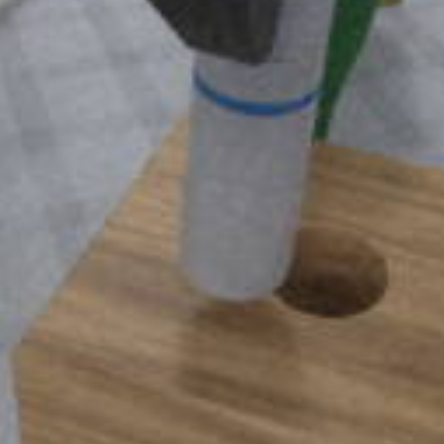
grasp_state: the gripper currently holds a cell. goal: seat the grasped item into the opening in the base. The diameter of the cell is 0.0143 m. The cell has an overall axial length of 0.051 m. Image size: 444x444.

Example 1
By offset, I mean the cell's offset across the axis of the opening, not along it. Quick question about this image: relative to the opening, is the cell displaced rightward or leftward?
It's displaced leftward.

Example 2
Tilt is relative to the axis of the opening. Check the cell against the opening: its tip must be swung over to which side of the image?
Right

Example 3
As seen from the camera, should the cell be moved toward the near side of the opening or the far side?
far

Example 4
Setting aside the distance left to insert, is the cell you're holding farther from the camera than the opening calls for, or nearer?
Nearer
